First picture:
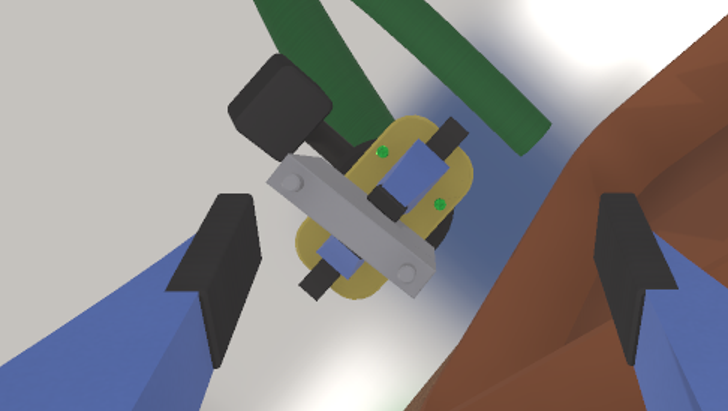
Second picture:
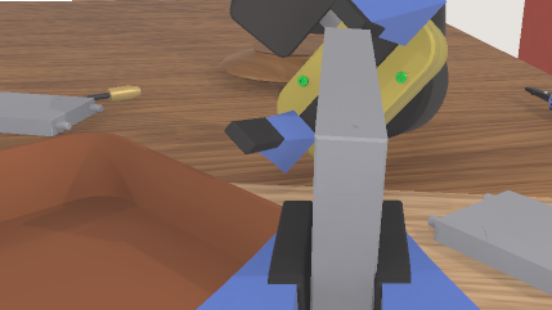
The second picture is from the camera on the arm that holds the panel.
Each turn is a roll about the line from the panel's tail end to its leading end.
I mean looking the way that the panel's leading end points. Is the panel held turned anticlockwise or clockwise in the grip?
Clockwise
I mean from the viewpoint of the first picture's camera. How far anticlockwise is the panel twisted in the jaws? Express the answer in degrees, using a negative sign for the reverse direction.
3.5
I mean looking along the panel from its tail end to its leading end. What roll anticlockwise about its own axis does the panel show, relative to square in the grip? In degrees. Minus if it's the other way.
-3.5
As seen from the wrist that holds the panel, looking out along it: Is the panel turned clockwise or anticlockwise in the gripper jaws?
Clockwise
